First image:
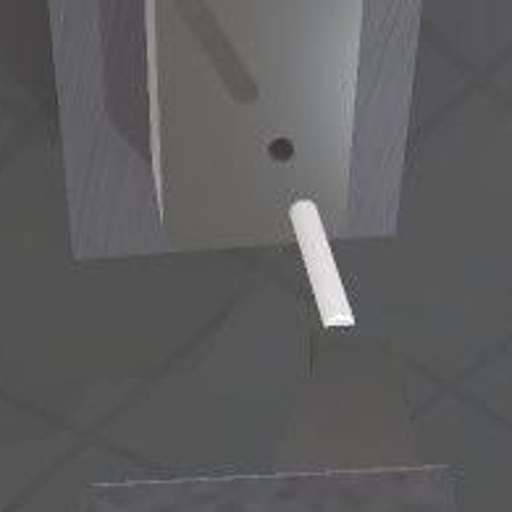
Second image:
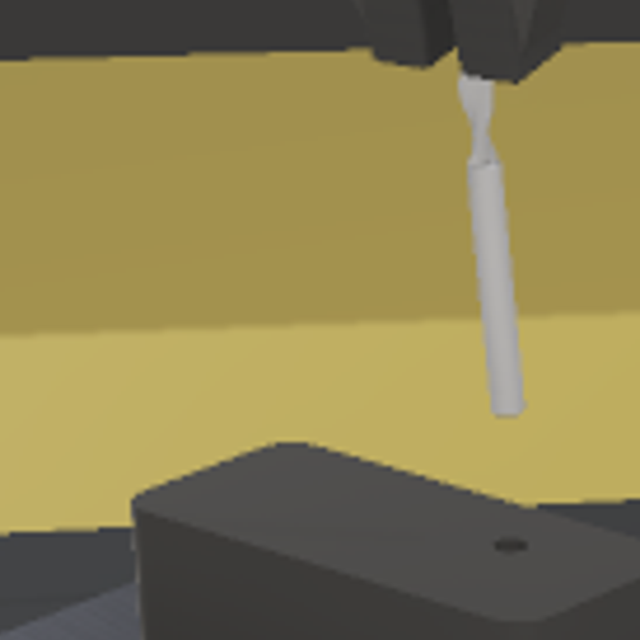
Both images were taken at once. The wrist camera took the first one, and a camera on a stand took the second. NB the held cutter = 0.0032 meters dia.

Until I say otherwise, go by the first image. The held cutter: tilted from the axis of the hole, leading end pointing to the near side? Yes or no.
no
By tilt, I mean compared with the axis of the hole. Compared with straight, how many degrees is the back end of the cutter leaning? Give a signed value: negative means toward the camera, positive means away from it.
-5°
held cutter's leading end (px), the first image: [302, 210]
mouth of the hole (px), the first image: [281, 150]
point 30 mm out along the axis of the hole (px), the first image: [327, 305]
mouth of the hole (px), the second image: [509, 545]
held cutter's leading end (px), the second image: [508, 413]
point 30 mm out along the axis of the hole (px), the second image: [500, 231]
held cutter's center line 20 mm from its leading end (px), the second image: [487, 198]
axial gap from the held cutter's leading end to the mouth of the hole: 12.8 mm
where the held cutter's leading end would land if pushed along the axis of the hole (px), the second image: [512, 544]
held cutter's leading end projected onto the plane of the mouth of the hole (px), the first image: [284, 149]
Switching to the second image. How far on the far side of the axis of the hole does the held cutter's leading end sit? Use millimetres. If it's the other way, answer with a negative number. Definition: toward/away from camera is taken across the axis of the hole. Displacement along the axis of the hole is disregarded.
0.4
